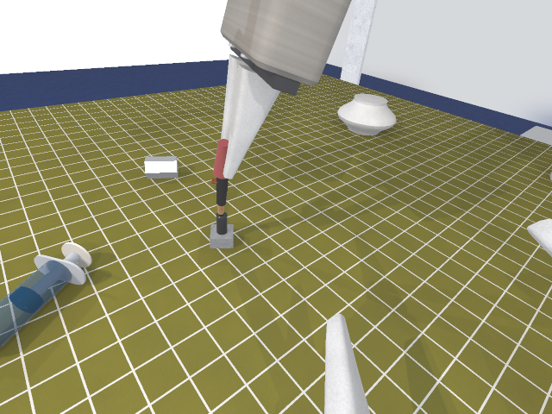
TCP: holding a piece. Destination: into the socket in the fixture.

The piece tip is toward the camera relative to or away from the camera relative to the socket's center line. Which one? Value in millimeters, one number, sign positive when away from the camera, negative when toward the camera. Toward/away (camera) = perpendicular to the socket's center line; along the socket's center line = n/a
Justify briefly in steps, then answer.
Bottom at [220, 212], socket at [221, 214]
Gap along the axis ≈ 4.1 mm
Pushed straight in, it lands at [220, 216]
Its miss has a component of 2.3 px toward the camera
Scale that way ≈ 0.76 px/mm
Offset = 2.3 / 0.76 = 3.0 mm
=> -3.0
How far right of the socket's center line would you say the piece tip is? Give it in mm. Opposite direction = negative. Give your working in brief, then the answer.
Bottom at [220, 212], socket at [221, 214]
Gap along the axis ≈ 4.1 mm
Pushed straight in, it lands at [220, 216]
Its miss has a component of 0.9 px left
Scale that way ≈ 1.29 px/mm
Offset = 0.9 / 1.29 = 0.7 mm
=> -0.7
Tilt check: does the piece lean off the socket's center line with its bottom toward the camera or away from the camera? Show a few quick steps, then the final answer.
If it were straight, the piece would be seen about 54° from end-on
It's seen about 38° from end-on
Its back end leans 54 - 38 = 16° toward the camera, so its bottom points away from the camera
=> away
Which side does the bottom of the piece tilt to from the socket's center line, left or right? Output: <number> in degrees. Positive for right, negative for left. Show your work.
Bottom at [220, 212]
50 mm back along its center line: [222, 165]
If it were straight, that would be at [219, 153]
The difference has a component of 3.2 px right
At about 1.52 px/mm, that's 3.2 / 1.52 = 2.1 mm
Its back end leans asin(2.1 / 50) = 2° that way, so its bottom points left
=> -2
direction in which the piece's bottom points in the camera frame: [-0.16, 0.63, 0.76]
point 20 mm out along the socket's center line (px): [221, 192]
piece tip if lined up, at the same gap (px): [221, 210]
